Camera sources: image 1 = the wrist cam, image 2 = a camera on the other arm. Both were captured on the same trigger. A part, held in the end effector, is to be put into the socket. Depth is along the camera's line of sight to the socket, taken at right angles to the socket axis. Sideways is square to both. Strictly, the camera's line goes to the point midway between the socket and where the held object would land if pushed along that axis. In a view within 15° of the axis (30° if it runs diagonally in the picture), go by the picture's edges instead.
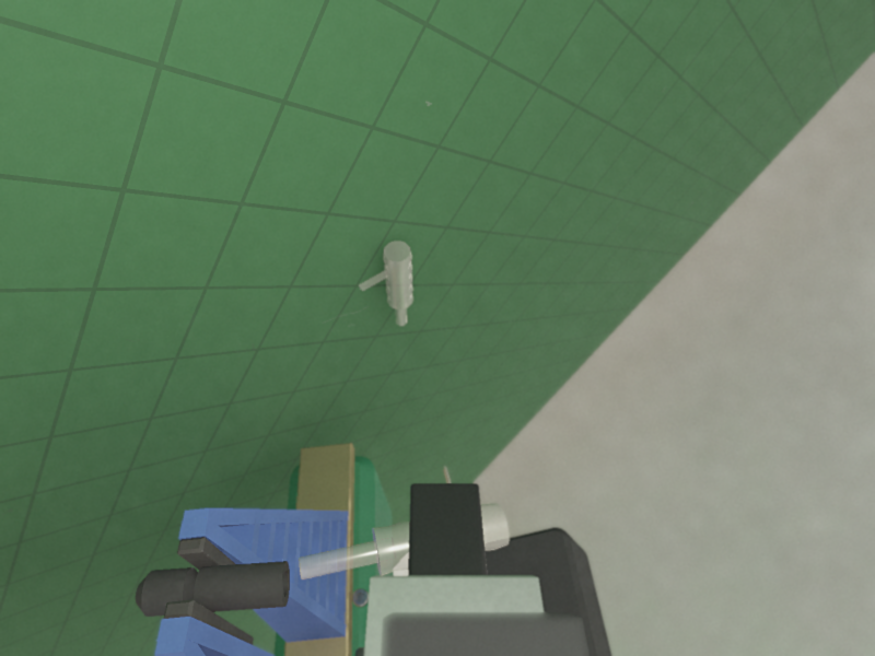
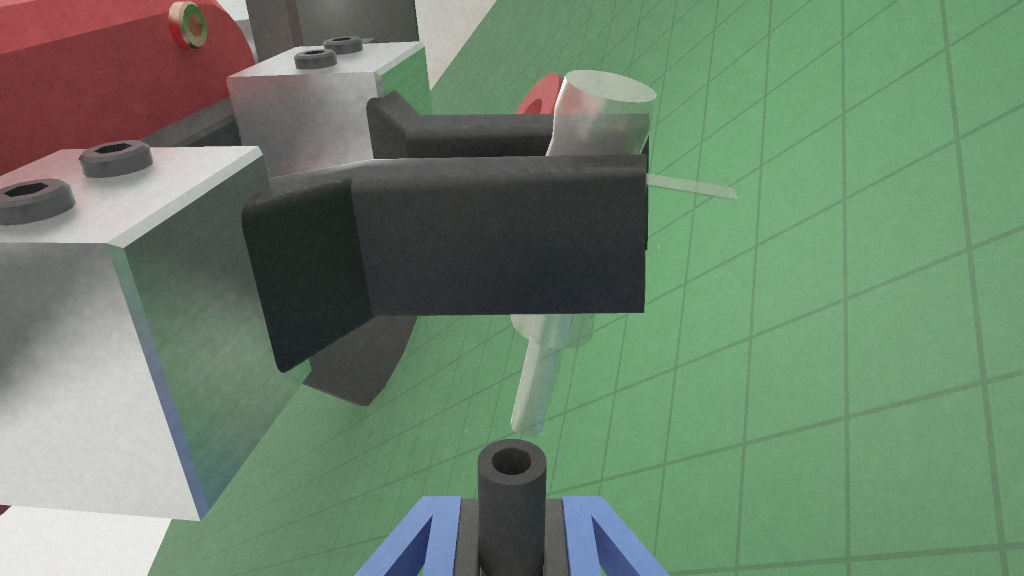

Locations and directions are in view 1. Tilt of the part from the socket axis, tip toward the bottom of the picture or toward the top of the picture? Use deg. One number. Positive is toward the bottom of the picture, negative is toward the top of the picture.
8

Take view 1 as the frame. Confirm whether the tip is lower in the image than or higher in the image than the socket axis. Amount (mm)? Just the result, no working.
2 mm higher

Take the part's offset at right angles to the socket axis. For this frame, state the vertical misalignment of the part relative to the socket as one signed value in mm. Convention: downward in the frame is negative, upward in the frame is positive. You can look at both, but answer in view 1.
+2 mm

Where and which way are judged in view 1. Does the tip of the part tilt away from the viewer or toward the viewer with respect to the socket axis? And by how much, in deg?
7° toward

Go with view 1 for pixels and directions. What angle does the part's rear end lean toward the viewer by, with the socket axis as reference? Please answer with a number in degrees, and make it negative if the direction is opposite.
-7
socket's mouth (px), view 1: (285, 583)
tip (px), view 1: (300, 568)
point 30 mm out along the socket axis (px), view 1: (462, 571)
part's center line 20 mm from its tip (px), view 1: (416, 542)
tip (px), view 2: (527, 426)
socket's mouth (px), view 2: (511, 461)
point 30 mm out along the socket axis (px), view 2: (511, 180)
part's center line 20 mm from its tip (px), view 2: (568, 259)
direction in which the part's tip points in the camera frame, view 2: [-0.17, 0.84, 0.52]
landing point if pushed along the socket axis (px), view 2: (527, 446)
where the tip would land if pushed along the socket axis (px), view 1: (284, 569)
